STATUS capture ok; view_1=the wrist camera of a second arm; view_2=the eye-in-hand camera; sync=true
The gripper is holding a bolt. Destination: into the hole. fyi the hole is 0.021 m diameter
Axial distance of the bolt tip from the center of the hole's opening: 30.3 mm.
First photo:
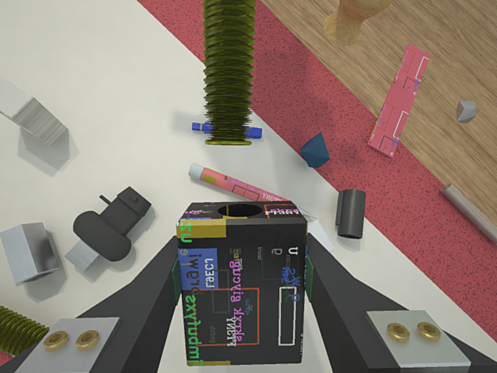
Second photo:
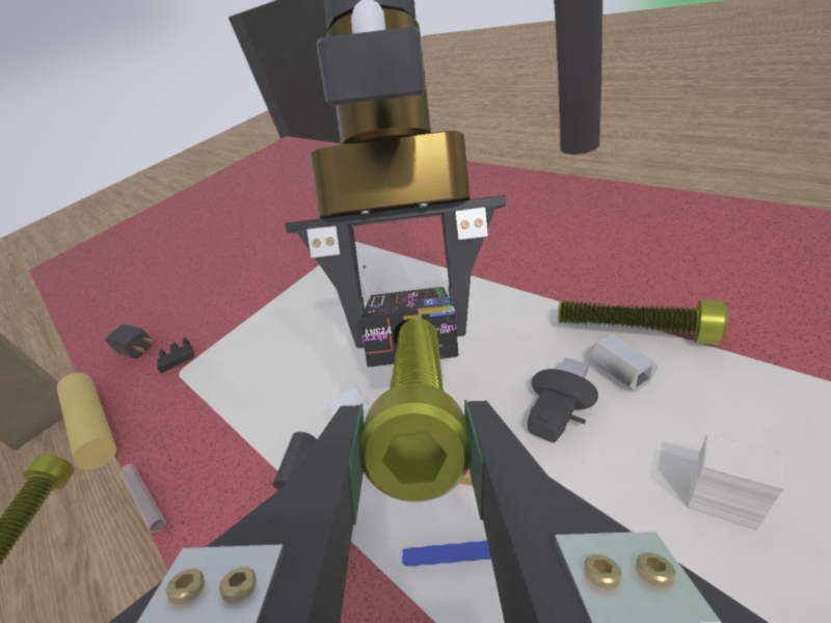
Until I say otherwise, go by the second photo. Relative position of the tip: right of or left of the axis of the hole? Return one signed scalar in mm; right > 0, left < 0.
3.8

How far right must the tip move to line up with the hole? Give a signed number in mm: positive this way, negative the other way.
-3.8

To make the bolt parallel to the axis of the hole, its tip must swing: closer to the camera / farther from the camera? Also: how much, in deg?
1 degree farther

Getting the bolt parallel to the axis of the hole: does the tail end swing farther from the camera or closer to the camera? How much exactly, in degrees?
1 degree closer

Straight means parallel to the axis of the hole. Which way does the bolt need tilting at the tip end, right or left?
Left

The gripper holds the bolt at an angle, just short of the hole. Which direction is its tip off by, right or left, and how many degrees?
Right, 2 degrees

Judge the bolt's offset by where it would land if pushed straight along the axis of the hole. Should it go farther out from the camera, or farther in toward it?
Farther out from the camera, 8.5 mm.

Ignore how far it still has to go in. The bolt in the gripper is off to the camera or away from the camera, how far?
To the camera, 8.5 mm.
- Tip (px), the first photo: [228, 144]
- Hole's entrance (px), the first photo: [240, 210]
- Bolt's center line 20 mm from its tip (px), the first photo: [228, 92]
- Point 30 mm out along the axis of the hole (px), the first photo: [239, 144]
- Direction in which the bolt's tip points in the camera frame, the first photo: [-0.02, 0.98, 0.20]
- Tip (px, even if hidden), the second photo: [417, 336]
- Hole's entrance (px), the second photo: [410, 336]
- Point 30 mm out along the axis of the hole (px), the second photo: [411, 352]
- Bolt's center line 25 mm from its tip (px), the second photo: [417, 352]
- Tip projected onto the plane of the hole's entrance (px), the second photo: [416, 321]
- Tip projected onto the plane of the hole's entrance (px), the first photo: [230, 215]

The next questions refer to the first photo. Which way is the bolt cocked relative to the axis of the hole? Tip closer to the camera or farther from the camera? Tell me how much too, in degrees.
1 degree closer

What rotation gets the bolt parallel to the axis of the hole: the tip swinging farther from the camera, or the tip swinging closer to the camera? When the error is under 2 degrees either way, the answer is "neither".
neither
